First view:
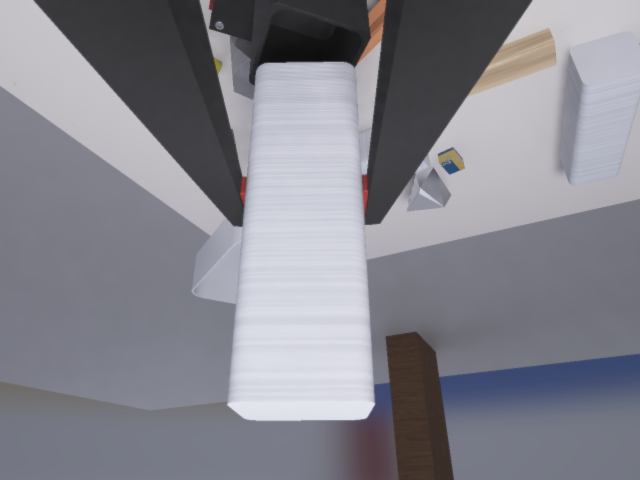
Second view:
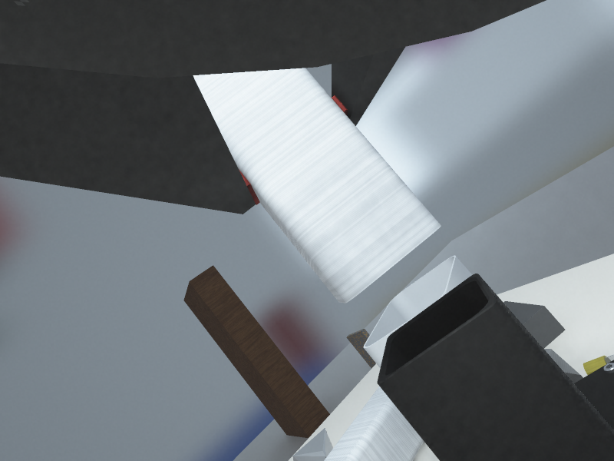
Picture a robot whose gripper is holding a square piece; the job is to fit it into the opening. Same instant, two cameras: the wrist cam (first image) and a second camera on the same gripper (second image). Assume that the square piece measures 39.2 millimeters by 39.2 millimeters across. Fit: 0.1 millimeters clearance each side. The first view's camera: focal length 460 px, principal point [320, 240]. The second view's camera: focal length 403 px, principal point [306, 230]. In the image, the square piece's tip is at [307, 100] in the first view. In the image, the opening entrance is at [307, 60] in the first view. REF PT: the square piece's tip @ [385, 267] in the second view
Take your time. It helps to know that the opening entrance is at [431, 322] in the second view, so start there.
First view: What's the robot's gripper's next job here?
Roll the square piece 21 degrees clockwise, as seen from its tail end. Then push it straight in.
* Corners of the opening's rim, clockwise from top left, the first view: [276, 7], [366, 37], [331, 103], [253, 81]
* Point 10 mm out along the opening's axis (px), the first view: [307, 76]
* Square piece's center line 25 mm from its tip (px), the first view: [306, 147]
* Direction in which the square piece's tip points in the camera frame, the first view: [0.00, -0.88, 0.47]
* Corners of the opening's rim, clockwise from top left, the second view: [390, 335], [472, 276], [489, 303], [381, 379]
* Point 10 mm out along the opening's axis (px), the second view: [412, 299]
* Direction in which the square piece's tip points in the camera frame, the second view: [0.62, 0.77, -0.13]
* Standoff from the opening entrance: 24.3 mm
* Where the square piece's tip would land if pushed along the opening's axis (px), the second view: [431, 322]
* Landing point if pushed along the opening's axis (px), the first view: [306, 60]
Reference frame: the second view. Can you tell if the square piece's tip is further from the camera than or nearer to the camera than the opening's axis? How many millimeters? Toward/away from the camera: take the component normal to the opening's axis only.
0.1 mm further
